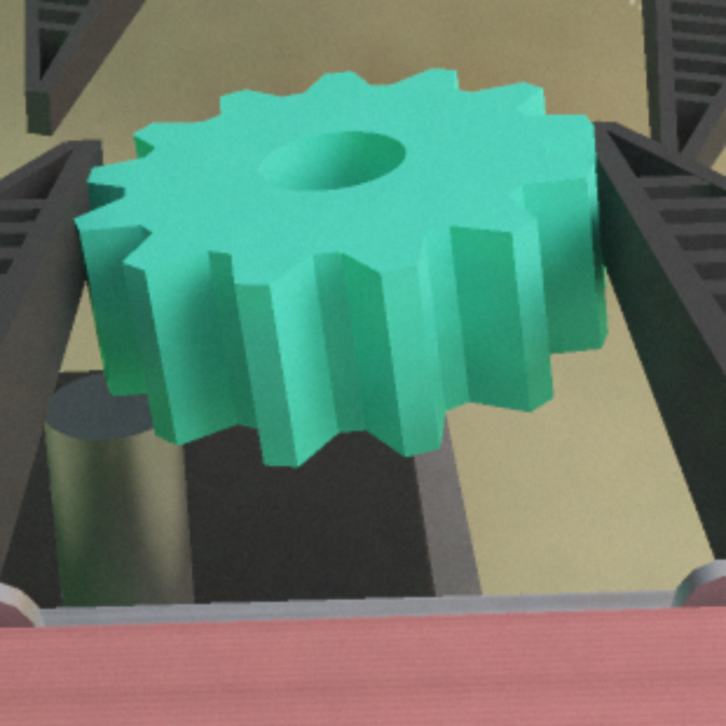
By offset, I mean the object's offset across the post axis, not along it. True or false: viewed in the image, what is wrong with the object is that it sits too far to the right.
True
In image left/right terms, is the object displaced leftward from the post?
No
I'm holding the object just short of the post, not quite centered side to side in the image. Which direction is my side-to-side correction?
Leftward.
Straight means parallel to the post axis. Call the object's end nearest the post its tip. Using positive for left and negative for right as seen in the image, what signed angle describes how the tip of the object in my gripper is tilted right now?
-5°
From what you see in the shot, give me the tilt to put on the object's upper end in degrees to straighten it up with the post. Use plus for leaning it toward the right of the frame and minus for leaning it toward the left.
5°
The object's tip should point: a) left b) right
a
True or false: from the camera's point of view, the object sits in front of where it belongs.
True
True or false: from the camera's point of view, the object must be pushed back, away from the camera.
True
